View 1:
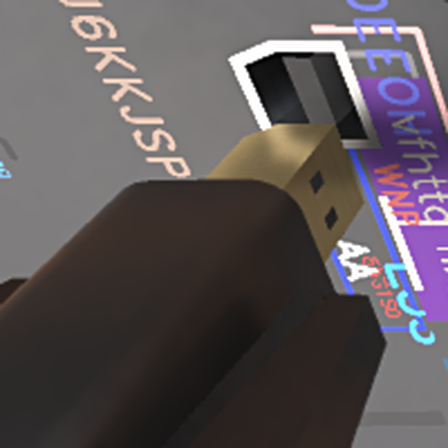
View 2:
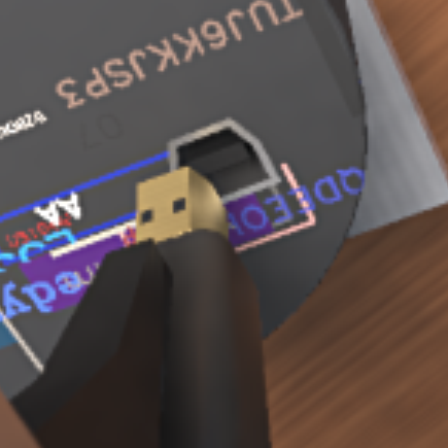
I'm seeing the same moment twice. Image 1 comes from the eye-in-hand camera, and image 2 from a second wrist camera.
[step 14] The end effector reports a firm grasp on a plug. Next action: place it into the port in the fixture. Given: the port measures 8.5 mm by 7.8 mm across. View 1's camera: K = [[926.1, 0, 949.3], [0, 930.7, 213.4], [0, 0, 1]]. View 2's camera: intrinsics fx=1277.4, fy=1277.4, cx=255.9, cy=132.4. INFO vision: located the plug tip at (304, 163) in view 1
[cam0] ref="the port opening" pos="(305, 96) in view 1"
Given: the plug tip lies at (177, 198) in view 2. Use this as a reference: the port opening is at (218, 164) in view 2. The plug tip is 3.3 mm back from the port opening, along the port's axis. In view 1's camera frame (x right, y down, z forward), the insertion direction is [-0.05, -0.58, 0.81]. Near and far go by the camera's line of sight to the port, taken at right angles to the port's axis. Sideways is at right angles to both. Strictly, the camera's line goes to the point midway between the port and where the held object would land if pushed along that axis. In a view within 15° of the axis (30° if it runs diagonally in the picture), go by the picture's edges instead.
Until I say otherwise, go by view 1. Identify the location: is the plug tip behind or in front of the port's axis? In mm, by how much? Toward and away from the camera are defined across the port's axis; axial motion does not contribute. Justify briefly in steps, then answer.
View 1: tip at (304, 163), port at (305, 96)
View 2: tip at (177, 198), port at (218, 164)
Let g be the gap along the axis, d the offset away from view 1's camera, and s the offset downward in view 1
s ≈ 3.5 mm
In view 1 it looks 4.3 mm out along the axis: 0.66 g + 0.75 d - 0.02 s = 4.3
In view 2 it looks 3.4 mm out along the axis: 0.57 g - 0.36 d + 0.74 s = 3.4
Solving: g = 3.3 mm, d = 2.9 mm
Answer: 2.9 mm behind
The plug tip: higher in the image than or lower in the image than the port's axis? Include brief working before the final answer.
Tip at (304, 163), port at (305, 96)
Gap along the axis ≈ 3.3 mm
Pushed straight in, it lands at (324, 143)
Its miss has a component of 47.6 px toward the bottom of the picture
Scale that way ≈ 13.43 px/mm
Offset = 47.6 / 13.43 = 3.5 mm
Answer: Lower
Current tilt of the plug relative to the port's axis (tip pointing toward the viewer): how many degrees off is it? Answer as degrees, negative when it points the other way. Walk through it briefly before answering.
If it were straight, the plug would be seen about 44° from end-on
It's seen about 40° from end-on
Its back end leans 44 - 40 = 4° toward the viewer, so its tip points away from the viewer
Answer: -4
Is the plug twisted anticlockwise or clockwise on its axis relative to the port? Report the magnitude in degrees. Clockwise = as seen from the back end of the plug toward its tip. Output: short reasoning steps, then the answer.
Across its tip, its midline runs from (257, 164) to (351, 162)
Matched to the port, that would run from (258, 165) to (350, 161)
So it's rolled about 2° clockwise
Answer: 2° clockwise
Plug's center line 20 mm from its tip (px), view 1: (178, 321)
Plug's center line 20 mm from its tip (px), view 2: (180, 343)
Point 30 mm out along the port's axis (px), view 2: (218, 368)
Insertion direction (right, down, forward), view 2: [-0.03, -0.55, 0.83]
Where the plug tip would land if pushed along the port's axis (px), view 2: (178, 179)
